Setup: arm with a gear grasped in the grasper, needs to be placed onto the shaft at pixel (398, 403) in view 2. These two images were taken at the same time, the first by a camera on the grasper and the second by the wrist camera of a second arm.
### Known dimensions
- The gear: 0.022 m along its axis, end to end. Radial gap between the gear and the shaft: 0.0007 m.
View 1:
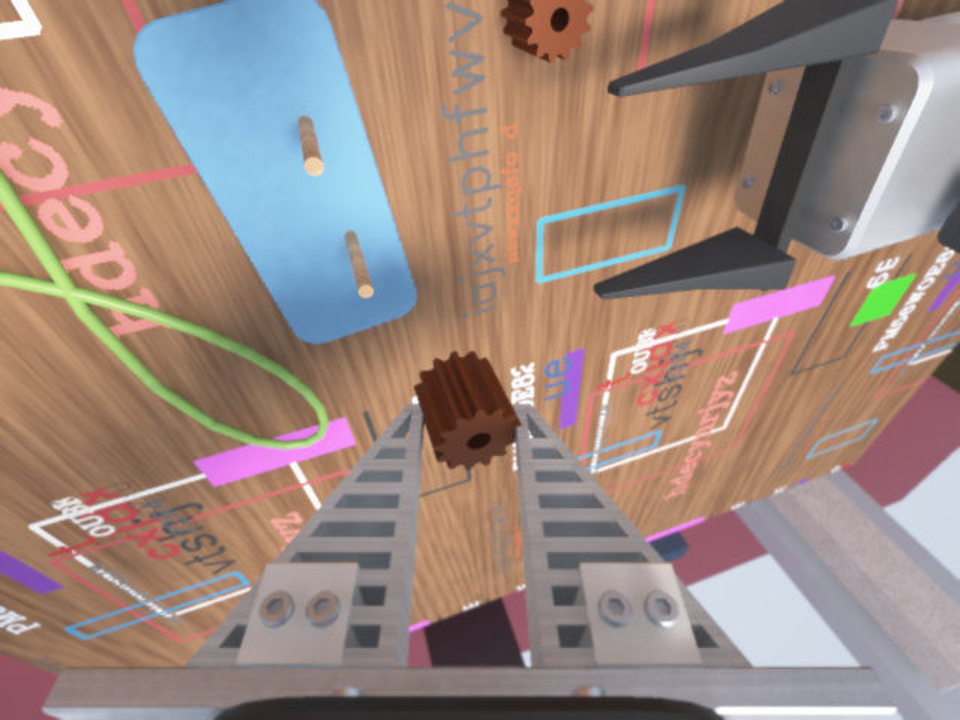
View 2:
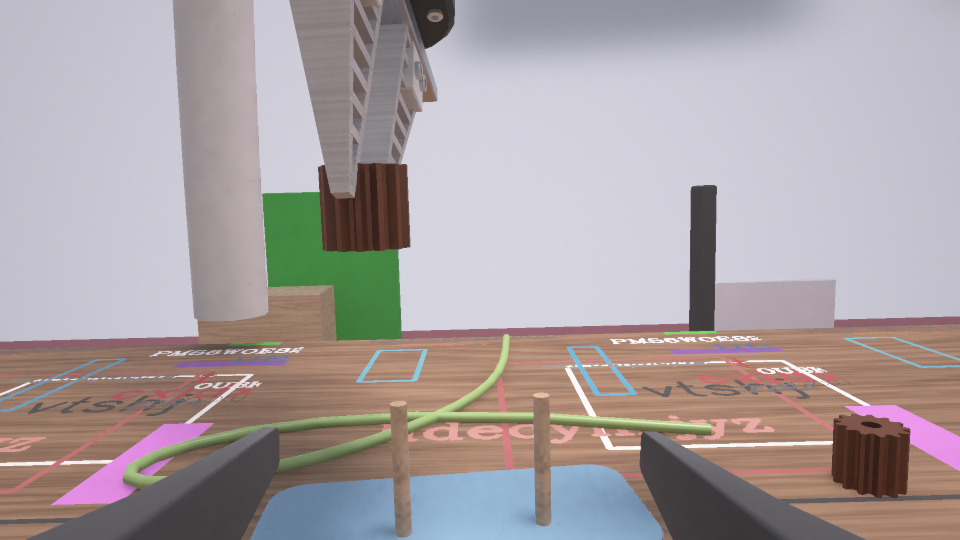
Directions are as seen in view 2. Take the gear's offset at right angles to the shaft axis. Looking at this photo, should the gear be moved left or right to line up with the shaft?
It should be moved right.
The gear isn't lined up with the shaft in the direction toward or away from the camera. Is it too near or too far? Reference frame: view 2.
Too near
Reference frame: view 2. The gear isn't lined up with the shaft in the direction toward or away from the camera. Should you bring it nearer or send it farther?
Farther
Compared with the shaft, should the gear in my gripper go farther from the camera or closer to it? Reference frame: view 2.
It should go farther from the camera.
